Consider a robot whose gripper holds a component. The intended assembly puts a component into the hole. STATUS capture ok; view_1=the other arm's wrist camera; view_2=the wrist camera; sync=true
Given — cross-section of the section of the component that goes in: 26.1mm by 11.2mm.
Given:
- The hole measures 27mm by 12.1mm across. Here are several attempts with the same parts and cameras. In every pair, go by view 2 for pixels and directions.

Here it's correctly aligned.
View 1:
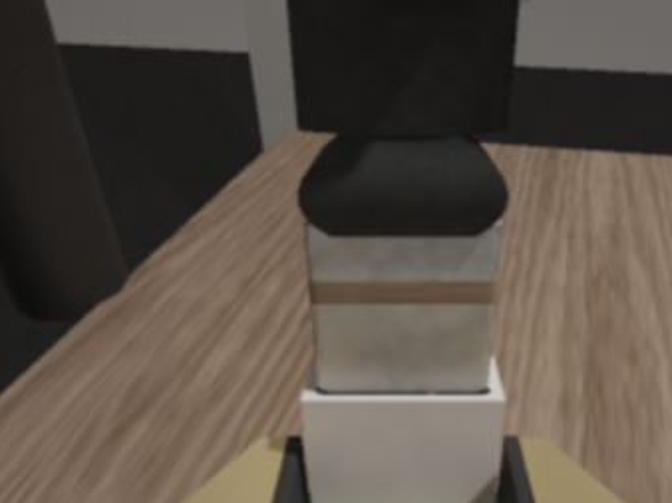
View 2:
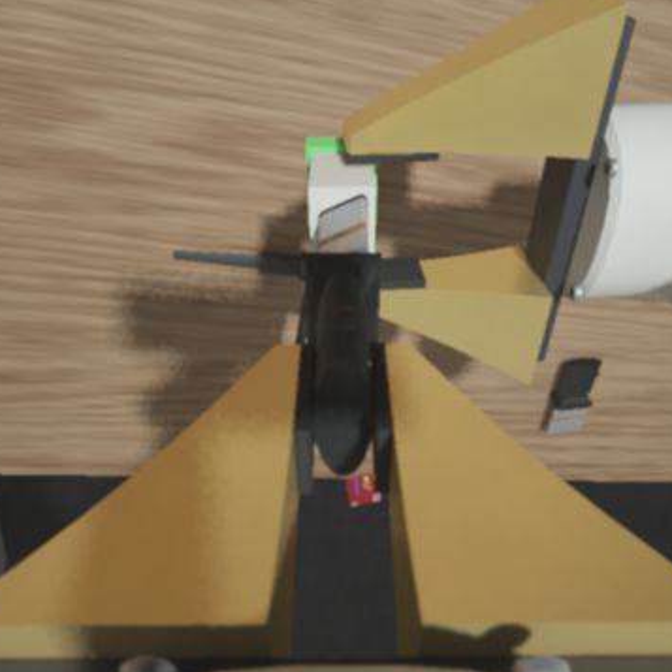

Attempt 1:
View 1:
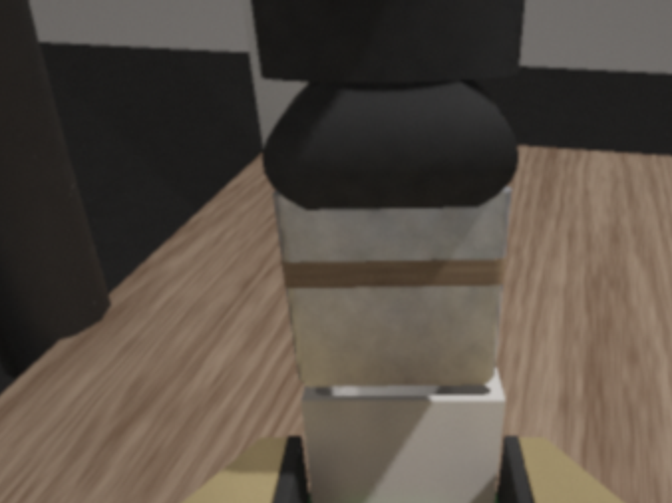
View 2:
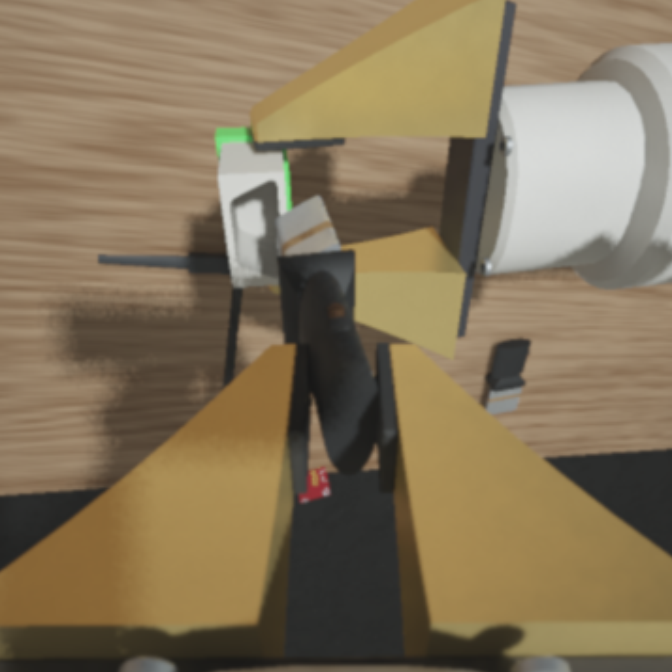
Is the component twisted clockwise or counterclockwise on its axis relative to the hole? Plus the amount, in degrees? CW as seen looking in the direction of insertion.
0°

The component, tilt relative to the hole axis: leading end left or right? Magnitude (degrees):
5° left

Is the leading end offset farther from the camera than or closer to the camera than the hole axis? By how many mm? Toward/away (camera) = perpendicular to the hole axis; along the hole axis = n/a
0.7 mm farther

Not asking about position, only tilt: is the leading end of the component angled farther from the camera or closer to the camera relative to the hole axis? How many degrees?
1° closer

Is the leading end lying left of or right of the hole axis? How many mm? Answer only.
10.2 mm right

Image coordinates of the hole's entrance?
[257, 233]

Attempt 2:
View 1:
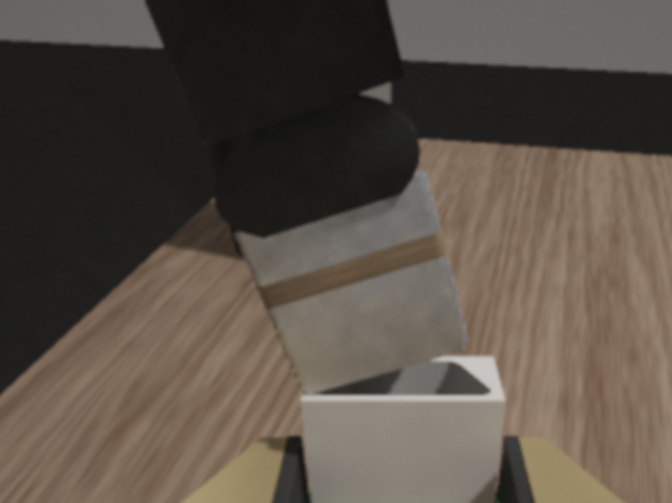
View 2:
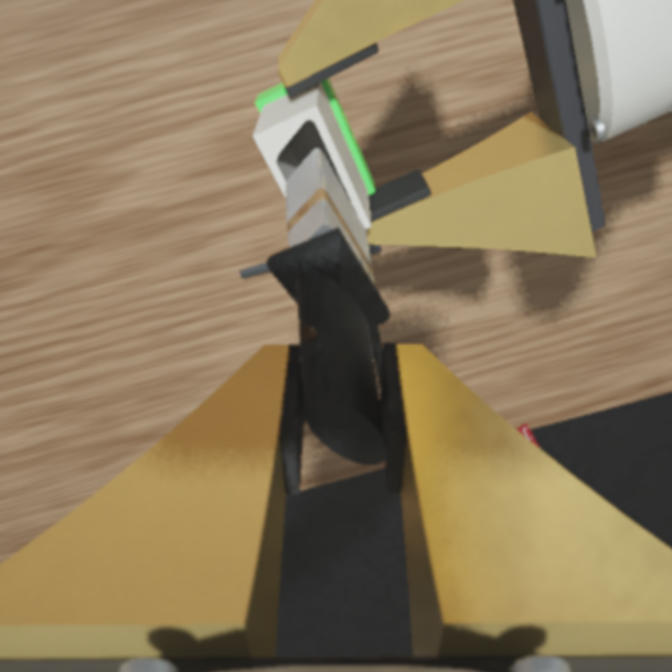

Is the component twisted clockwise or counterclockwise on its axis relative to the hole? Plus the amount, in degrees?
1° counterclockwise

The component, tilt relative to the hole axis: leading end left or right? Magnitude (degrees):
6° left

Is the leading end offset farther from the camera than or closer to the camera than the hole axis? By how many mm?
2.1 mm farther

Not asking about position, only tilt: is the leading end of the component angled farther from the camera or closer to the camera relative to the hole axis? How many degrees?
15° closer

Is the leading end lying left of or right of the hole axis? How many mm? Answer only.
2.0 mm right

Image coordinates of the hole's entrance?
[314, 183]

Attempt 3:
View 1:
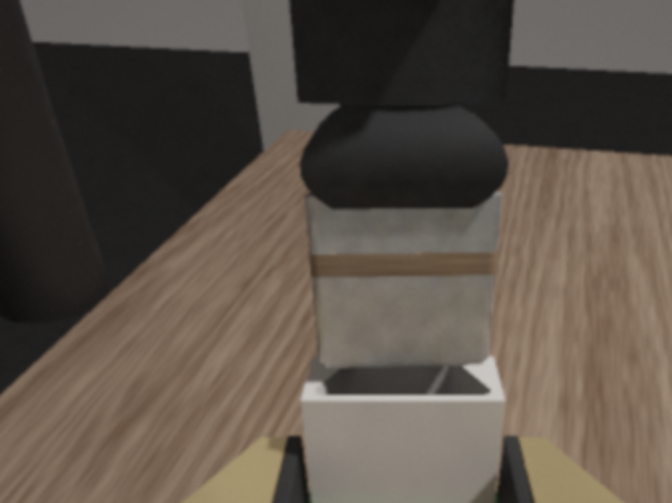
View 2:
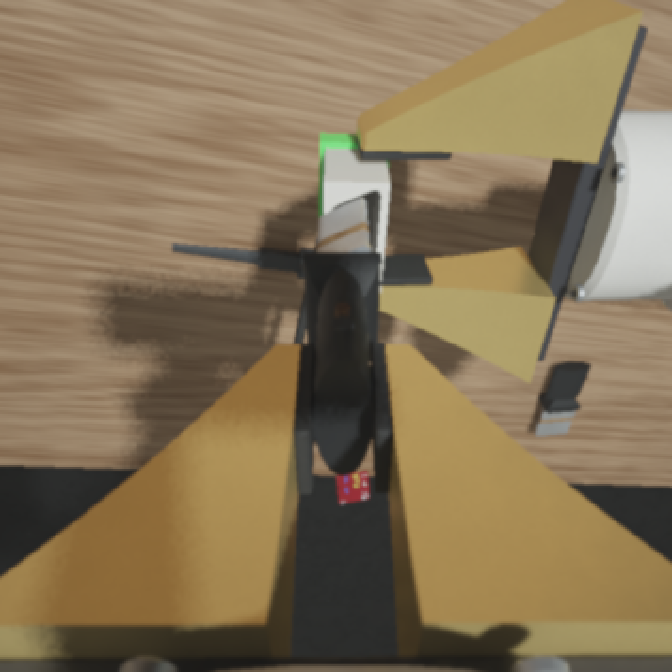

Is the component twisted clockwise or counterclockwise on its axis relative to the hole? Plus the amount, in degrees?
2° counterclockwise

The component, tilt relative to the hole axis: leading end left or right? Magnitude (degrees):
0°

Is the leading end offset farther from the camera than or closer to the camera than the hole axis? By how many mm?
0.2 mm closer

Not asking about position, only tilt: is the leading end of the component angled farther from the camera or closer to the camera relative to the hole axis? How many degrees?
0°

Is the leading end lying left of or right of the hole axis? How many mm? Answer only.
3.0 mm left

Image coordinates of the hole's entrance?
[354, 241]
